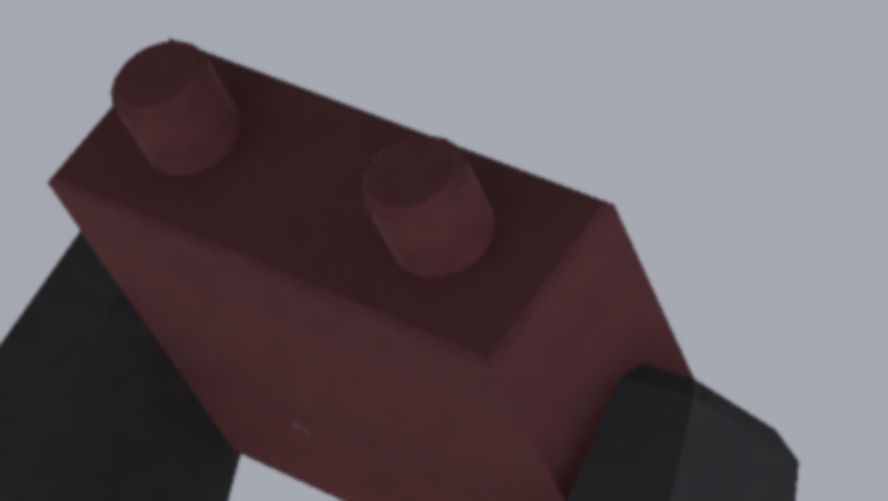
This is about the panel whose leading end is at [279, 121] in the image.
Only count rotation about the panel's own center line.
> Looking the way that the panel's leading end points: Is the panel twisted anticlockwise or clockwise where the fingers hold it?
anticlockwise

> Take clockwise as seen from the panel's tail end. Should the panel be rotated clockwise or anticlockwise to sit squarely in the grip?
clockwise
